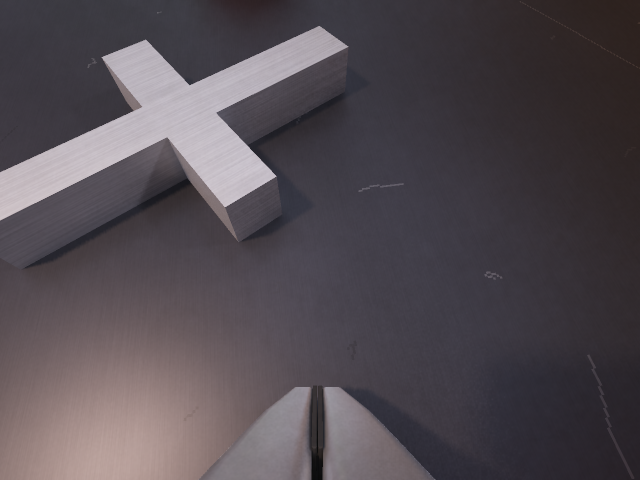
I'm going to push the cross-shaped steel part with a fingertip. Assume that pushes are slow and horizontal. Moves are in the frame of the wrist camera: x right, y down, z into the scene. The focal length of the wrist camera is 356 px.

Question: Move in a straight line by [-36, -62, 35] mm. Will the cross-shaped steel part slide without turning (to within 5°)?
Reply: Yes
